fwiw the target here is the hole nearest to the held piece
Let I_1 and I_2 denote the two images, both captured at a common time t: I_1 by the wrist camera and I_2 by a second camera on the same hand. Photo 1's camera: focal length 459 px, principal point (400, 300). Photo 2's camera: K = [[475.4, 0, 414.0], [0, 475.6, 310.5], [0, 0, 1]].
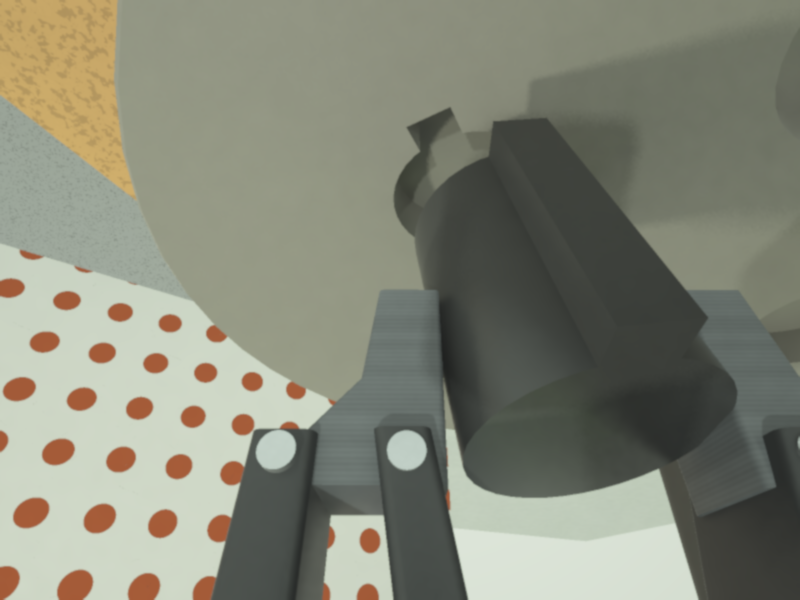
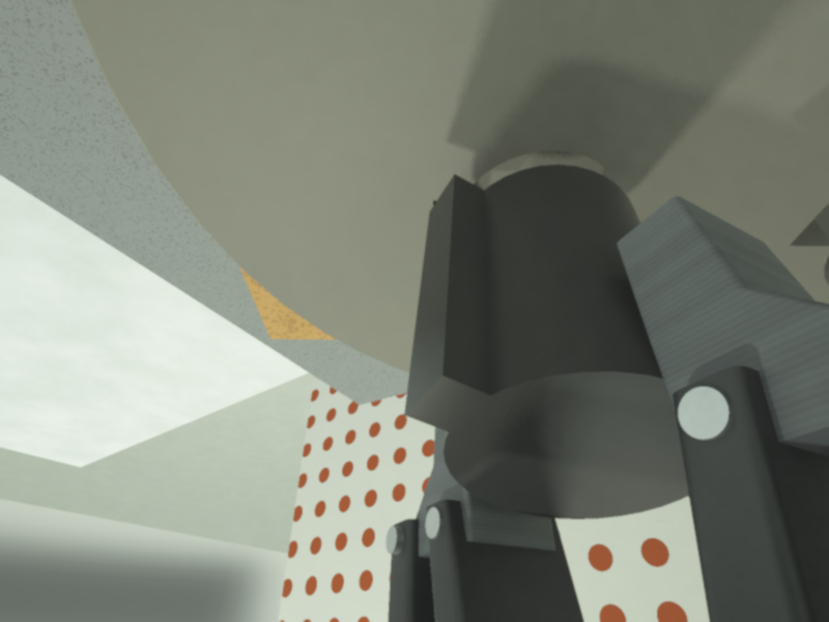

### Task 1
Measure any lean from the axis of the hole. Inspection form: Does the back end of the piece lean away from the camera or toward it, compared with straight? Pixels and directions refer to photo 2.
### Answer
The back end leans 11° toward the camera.

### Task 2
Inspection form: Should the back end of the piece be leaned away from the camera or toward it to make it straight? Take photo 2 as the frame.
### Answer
The back end should be leaned 11° away from the camera.

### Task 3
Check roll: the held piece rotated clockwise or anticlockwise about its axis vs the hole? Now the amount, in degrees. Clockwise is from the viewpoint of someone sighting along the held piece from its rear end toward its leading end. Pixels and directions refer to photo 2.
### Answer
clockwise, 27°

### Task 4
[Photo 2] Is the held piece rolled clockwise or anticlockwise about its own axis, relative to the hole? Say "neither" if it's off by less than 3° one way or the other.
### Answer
clockwise

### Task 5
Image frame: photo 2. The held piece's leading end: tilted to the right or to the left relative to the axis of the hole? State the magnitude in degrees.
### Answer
right, 1°

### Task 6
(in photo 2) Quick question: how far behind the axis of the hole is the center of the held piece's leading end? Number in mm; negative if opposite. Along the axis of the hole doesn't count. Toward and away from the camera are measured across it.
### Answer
-6

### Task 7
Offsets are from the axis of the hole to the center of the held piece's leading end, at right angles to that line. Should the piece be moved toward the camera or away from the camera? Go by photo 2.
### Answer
away from the camera

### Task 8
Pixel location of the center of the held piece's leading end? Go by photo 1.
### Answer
(500, 232)

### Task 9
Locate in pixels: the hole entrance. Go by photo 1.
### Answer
(470, 199)

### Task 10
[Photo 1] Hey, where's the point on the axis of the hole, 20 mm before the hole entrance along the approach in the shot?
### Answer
(478, 265)

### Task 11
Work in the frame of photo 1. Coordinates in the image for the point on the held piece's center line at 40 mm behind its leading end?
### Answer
(575, 399)

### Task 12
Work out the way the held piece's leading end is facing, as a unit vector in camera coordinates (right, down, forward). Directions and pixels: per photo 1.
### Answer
[-0.11, -0.70, 0.71]

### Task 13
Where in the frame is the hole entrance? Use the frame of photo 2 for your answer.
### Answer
(535, 218)

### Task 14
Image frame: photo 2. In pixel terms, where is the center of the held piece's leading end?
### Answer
(542, 247)

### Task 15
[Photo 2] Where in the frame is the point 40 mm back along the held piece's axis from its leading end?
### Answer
(573, 416)

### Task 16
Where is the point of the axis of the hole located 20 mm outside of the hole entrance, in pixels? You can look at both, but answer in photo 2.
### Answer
(549, 285)

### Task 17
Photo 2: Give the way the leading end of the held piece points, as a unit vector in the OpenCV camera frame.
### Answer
[0.09, -0.69, 0.72]

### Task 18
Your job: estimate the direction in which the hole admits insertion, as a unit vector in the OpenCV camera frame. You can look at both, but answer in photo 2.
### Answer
[0.01, -0.81, 0.59]

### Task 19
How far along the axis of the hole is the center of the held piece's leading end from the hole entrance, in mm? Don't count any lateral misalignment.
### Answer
15 mm

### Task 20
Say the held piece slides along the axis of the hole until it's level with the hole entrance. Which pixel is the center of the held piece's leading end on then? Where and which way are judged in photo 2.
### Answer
(532, 197)

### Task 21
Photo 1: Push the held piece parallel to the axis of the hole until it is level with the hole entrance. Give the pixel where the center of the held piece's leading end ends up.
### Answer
(492, 184)

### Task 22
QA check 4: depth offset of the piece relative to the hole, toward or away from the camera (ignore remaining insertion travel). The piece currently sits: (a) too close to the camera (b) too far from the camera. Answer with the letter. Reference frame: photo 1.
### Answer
a

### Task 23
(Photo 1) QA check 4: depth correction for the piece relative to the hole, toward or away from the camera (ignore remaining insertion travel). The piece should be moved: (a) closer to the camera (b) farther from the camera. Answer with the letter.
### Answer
b
